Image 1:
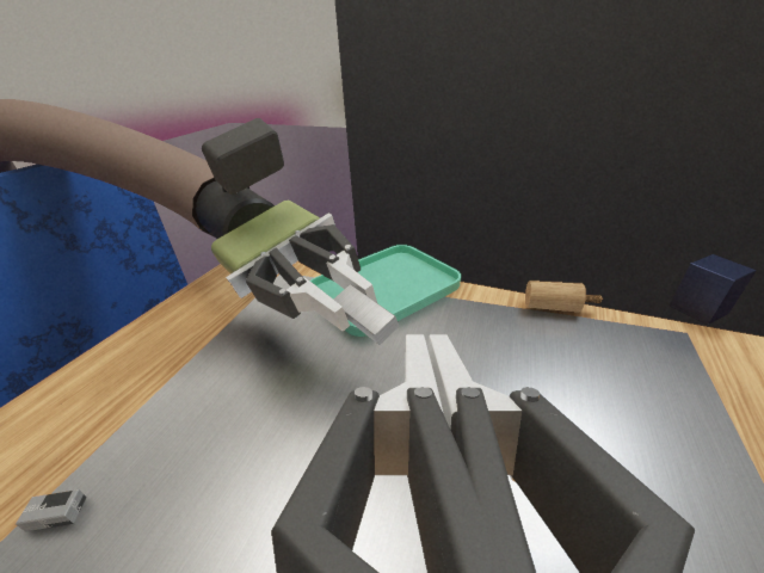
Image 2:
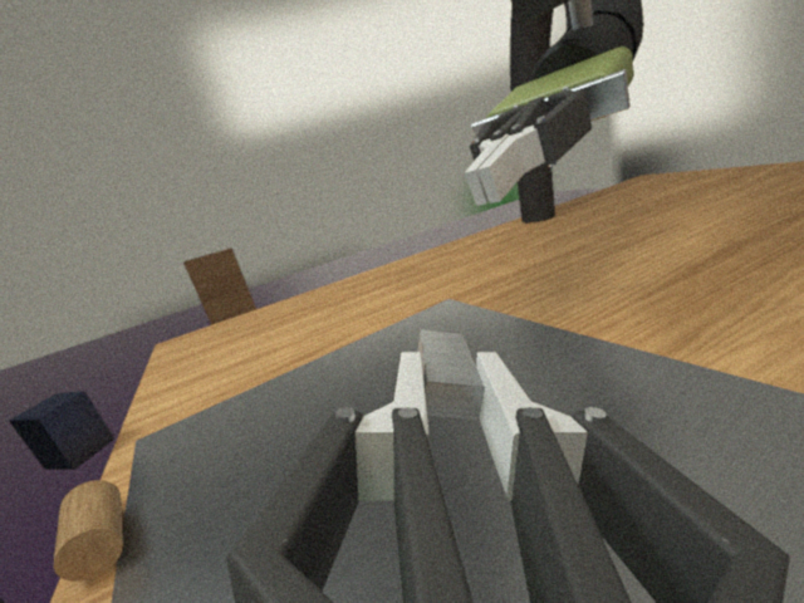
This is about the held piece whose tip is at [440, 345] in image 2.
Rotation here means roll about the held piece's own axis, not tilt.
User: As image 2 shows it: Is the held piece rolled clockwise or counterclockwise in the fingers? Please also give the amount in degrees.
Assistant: clockwise, 6.4 deg

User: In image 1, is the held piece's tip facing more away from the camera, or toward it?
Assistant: toward

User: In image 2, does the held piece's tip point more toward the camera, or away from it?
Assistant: away
